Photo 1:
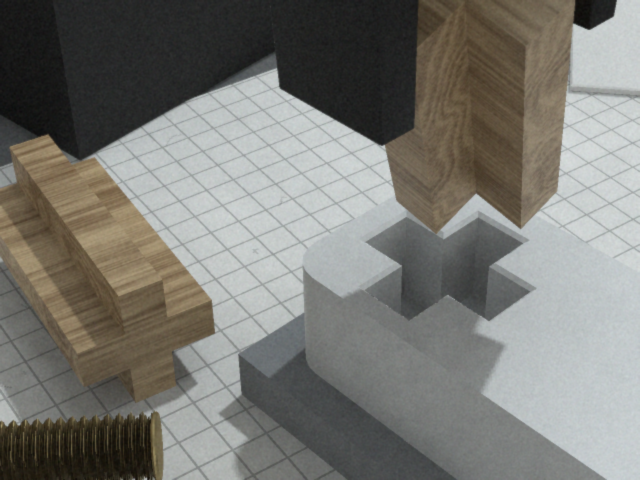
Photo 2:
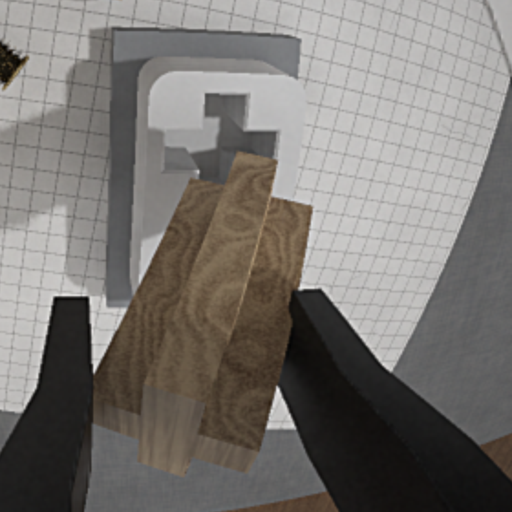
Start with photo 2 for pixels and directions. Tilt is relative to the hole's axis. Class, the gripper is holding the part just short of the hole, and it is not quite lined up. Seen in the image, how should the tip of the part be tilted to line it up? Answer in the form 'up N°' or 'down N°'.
down 16°
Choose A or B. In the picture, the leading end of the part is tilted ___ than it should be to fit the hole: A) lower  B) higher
B
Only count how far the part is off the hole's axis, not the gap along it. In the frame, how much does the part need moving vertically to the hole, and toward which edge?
5.8 mm, toward the top edge
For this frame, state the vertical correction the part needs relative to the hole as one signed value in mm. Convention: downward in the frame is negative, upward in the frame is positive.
+5.8 mm
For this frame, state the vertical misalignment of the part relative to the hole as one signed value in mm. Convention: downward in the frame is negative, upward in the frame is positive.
-5.8 mm
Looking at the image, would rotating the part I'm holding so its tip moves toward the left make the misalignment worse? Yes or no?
No
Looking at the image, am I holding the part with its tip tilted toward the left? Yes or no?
No
